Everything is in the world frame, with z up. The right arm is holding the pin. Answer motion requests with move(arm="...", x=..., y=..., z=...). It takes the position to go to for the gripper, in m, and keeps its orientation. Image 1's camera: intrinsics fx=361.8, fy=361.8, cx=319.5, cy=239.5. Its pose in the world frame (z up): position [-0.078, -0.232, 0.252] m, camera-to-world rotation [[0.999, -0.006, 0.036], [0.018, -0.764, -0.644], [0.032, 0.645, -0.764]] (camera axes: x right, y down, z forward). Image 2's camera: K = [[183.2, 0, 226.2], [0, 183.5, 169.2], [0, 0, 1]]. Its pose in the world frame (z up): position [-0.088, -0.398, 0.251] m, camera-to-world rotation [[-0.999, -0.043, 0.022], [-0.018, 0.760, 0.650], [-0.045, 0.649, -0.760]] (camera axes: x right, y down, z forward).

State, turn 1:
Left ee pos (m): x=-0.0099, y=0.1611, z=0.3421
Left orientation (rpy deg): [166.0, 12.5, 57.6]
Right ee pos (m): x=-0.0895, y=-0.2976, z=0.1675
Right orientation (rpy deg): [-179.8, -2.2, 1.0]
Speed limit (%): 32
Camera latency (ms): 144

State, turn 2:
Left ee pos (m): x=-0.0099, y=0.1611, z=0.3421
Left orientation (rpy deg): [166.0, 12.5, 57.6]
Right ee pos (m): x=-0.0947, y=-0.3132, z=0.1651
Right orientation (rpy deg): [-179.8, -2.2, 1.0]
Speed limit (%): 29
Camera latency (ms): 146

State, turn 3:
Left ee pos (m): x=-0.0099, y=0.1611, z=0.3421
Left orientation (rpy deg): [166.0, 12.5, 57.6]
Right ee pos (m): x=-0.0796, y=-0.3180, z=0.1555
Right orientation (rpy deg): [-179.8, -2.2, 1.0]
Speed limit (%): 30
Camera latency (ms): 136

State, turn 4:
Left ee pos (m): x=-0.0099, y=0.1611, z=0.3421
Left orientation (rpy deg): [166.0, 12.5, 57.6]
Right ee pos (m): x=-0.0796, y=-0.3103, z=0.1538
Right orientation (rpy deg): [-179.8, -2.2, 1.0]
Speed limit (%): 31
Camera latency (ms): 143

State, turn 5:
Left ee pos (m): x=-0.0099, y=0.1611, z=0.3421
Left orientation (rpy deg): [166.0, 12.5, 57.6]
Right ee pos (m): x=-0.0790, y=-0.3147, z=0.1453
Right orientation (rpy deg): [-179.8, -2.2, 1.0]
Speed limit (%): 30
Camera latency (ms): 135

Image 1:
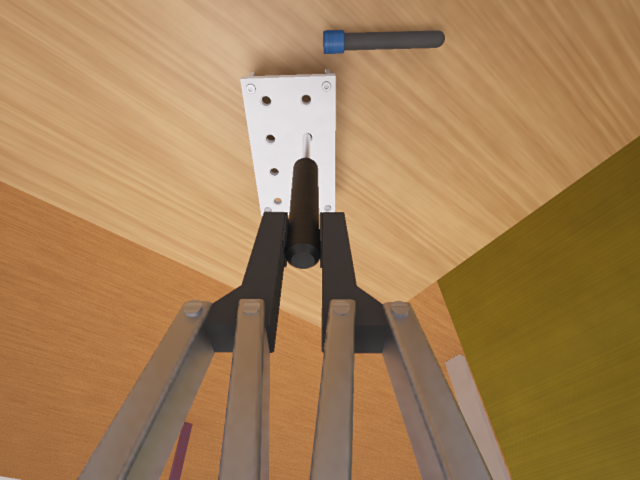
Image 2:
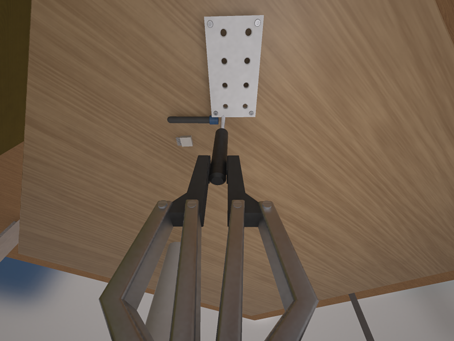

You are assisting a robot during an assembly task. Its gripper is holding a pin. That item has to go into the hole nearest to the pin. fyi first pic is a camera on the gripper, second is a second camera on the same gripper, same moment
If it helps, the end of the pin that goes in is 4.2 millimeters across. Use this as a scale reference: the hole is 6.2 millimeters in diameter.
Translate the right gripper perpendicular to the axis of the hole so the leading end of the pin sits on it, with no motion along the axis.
move(arm="right", x=-0.0791, y=-0.3097, z=0.1453)
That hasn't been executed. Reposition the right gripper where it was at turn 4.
move(arm="right", x=-0.0796, y=-0.3103, z=0.1538)
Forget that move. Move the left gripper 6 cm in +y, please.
move(arm="left", x=-0.0099, y=0.2211, z=0.3421)
